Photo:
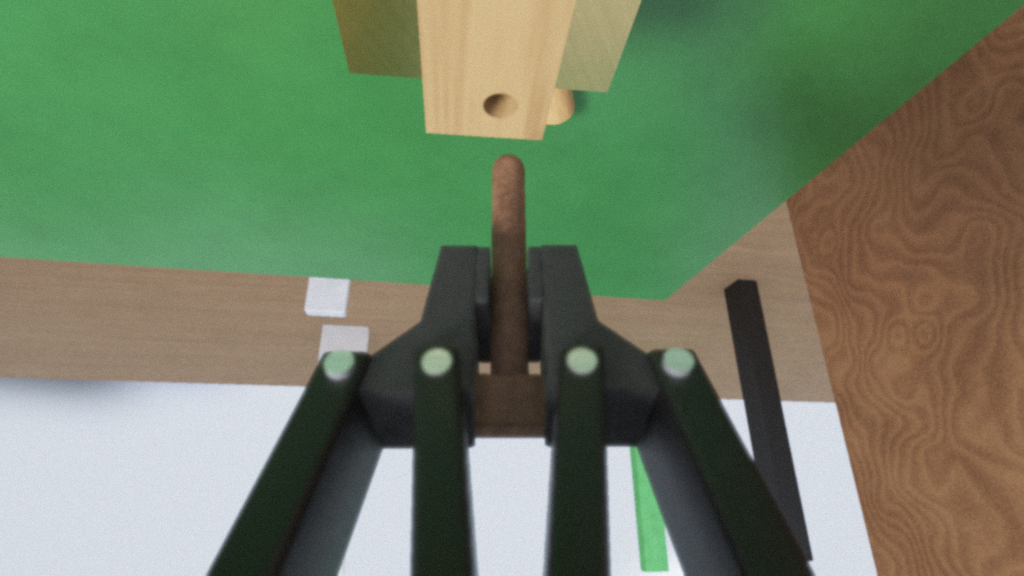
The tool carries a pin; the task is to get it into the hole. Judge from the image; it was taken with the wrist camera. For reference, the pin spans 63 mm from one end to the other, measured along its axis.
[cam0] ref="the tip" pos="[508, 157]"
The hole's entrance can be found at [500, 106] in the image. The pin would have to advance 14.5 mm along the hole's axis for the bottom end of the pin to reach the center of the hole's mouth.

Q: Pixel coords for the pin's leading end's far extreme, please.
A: [508, 162]

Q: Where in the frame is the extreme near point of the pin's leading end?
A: [508, 152]

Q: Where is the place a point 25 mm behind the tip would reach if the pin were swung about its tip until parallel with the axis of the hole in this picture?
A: [508, 253]

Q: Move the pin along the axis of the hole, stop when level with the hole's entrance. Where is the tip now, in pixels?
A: [508, 108]

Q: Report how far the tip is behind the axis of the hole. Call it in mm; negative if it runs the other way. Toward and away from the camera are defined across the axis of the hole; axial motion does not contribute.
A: 0.8

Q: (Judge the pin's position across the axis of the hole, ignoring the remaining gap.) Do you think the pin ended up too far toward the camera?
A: No

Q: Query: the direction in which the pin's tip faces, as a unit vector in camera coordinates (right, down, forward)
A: [-0.01, -0.92, 0.39]

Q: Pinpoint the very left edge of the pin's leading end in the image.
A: [501, 157]

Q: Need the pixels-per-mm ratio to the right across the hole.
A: 4.1
